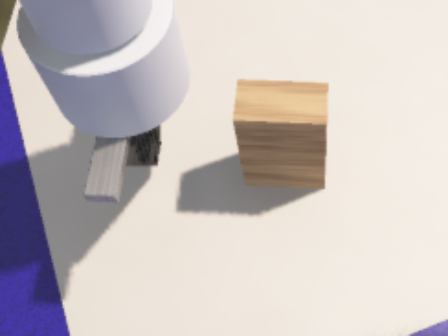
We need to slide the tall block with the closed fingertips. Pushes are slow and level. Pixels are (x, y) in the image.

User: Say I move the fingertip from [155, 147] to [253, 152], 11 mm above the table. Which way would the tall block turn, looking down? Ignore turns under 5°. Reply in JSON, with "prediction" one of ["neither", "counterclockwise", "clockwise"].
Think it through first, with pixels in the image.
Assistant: In the image, it goes mostly right.
The center of mass is at [284, 137]. Projected to the push's height, it's at [285, 157].
The push's line passes through the center of mass.
Pushing right, through the center of mass, slides it with almost no turn.
Answer: {"prediction": "neither"}
